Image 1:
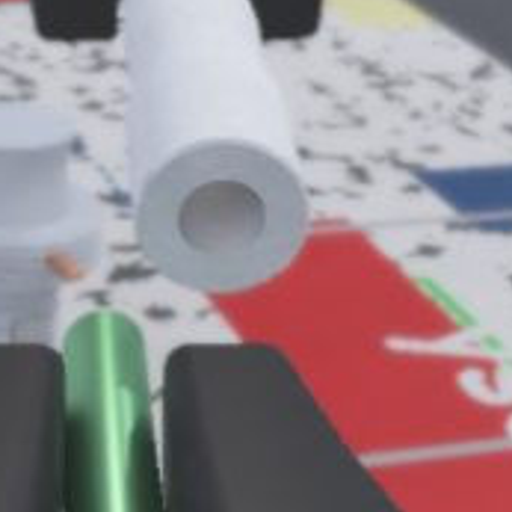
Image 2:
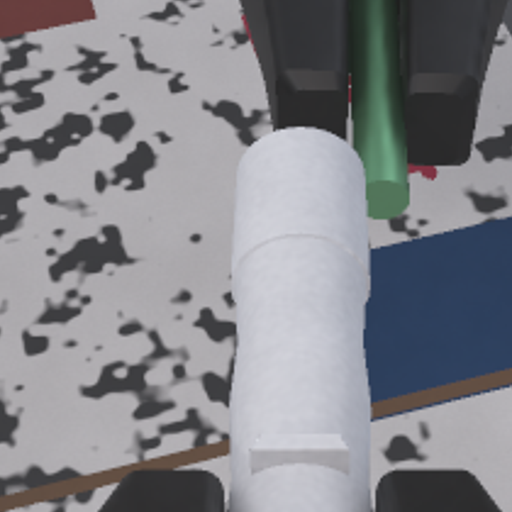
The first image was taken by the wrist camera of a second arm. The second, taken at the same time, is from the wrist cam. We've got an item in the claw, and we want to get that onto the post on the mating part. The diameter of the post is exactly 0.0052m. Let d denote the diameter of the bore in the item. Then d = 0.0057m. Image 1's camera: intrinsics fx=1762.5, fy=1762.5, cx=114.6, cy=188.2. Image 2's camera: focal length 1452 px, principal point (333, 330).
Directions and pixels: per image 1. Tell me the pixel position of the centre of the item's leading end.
(222, 219)
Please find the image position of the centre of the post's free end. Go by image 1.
(103, 347)
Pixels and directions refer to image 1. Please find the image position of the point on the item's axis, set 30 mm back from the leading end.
(189, 31)
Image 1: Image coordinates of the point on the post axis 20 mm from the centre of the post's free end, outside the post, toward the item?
(96, 220)
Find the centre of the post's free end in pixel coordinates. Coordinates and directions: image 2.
(382, 200)
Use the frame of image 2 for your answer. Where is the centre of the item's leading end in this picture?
(300, 177)
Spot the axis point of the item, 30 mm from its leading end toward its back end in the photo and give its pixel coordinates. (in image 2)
(300, 430)
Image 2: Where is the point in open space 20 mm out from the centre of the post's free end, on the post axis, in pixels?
(390, 366)
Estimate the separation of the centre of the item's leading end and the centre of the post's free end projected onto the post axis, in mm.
4.1 mm
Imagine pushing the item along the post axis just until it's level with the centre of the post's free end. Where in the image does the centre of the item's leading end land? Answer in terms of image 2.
(300, 146)
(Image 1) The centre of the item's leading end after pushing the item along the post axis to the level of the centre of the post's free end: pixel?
(228, 245)
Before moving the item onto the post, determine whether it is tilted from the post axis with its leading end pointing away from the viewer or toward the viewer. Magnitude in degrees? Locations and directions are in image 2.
Away, 6°
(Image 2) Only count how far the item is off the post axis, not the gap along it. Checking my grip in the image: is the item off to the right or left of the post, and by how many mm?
Left, 7.4 mm
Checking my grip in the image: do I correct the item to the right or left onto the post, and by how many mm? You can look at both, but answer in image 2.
Right, 7.4 mm
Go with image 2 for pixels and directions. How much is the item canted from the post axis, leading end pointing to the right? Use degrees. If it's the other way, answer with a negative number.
0
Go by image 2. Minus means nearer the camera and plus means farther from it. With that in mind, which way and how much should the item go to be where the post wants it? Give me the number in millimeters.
+7.2 mm
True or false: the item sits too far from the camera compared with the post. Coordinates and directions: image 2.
False
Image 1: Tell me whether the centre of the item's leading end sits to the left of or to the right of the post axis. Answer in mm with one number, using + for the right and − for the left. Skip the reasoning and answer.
+8.5
